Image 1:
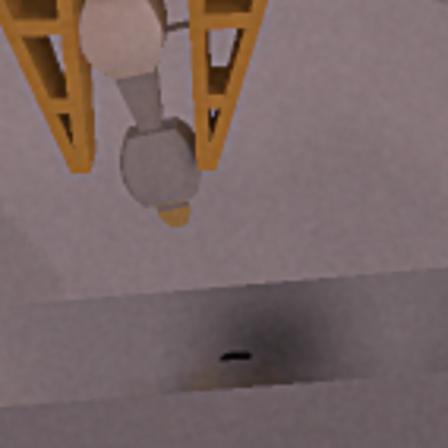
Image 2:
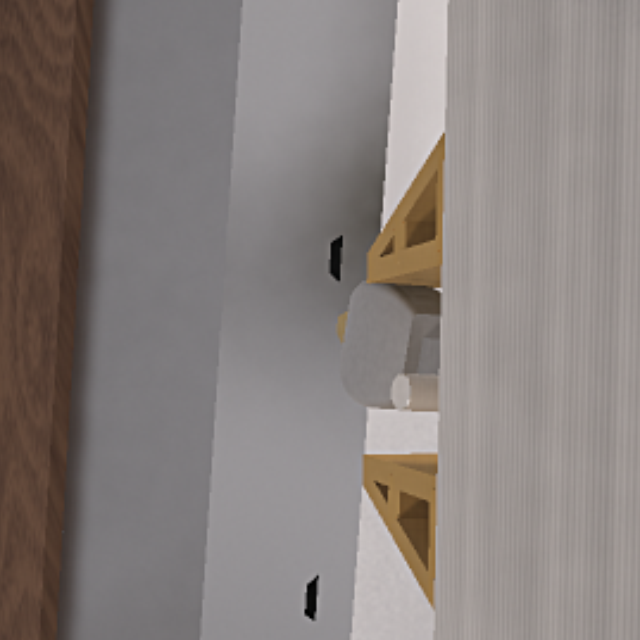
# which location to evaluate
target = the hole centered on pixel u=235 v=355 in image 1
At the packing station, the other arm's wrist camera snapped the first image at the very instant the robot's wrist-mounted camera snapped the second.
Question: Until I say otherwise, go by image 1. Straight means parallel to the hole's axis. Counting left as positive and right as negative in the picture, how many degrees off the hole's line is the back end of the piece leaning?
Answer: 6°
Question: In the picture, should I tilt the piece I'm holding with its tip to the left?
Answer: Yes
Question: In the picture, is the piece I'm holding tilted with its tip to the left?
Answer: No
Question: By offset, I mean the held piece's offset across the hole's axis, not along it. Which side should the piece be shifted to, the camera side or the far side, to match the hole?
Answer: The camera side, 14.7 mm.
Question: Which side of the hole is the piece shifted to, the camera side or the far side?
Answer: The far side, 14.7 mm.
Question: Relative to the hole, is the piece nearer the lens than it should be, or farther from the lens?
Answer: Farther
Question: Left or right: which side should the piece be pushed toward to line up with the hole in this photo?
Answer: right
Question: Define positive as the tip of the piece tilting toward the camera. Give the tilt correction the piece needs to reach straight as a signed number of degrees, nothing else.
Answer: -14
